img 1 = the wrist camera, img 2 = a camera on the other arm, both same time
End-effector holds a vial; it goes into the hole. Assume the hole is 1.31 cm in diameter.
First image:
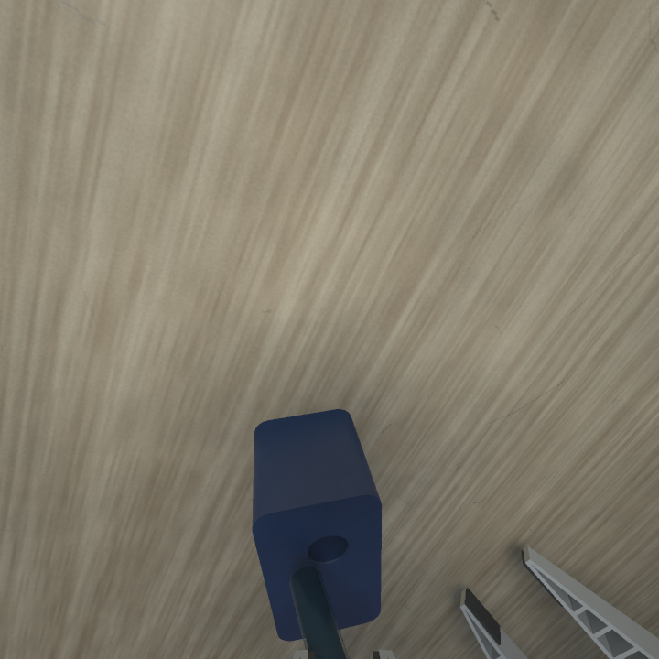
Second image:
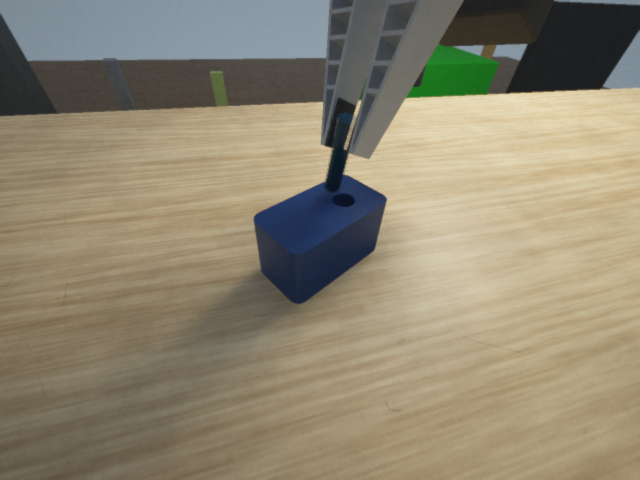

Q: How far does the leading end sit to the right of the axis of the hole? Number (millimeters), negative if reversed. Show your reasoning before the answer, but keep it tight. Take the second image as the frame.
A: Leading end at (331, 188), hole at (343, 199)
Gap along the axis ≈ 4.0 mm
Pushed straight in, it lands at (331, 194)
Its miss has a component of 12.7 px left
Scale that way ≈ 1.71 px/mm
Offset = 12.7 / 1.71 = 7.4 mm
Answer: -7.4
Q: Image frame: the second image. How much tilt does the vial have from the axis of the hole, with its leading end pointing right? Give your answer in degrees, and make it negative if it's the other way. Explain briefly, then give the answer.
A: Leading end at (331, 188)
30 mm back along its center line: (342, 143)
If it were straight, that would be at (335, 138)
The difference has a component of 7.0 px right
At about 1.98 px/mm, that's 7.0 / 1.98 = 3.5 mm
Its tail end leans asin(3.5 / 30) = 7° that way, so its leading end points left
Answer: -7
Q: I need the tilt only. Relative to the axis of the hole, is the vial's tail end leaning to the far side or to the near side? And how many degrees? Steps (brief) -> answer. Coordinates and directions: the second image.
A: If it were straight, the vial would be seen about 57° from end-on
It's seen about 49° from end-on
Its tail end leans 57 - 49 = 8° to the near side, so its leading end points to the far side
Answer: 8 degrees to the near side
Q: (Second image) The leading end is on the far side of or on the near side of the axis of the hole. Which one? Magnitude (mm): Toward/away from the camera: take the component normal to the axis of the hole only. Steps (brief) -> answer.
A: The second image: leading end at (331, 188), hole at (343, 199)
The first image: leading end at (302, 571), hole at (328, 550)
Let g be the gap along the axis, d the offset away from the second image's camera, and s the offset to the right in the second image
s ≈ -7.4 mm
In the second image it looks 5.8 mm out along the axis: 0.82 g + 0.57 d + 0.02 s = 5.8
In the first image it looks 4.0 mm out along the axis: 0.85 g - 0.41 d - 0.32 s = 4.0
Solving: g = 4.1 mm, d = 4.5 mm
Answer: 4.5 mm to the far side
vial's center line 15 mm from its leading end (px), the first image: (319, 626)
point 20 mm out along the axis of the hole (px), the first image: (340, 623)
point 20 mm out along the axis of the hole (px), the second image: (347, 168)
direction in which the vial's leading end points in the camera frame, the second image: [-0.14, 0.60, 0.79]
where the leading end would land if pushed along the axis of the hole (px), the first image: (301, 558)
